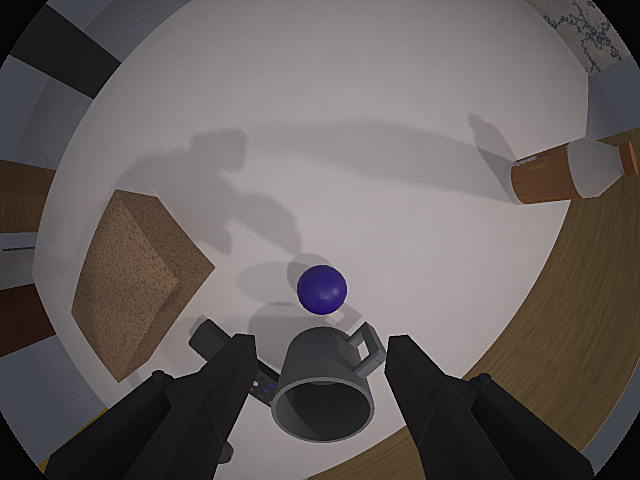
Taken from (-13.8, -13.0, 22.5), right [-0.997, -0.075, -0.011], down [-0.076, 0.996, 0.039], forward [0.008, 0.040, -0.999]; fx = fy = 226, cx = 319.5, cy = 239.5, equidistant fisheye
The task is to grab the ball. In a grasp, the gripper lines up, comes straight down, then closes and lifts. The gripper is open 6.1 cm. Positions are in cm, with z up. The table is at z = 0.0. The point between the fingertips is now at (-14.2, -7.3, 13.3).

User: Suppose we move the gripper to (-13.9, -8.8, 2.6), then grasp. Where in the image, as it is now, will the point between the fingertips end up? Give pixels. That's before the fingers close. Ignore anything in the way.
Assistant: (320, 277)

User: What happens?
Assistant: It's held firmly, and lifts cleanly.

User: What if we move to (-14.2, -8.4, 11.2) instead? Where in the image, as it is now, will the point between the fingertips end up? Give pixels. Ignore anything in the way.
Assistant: (323, 319)

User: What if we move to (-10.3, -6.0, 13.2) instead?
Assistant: (240, 367)
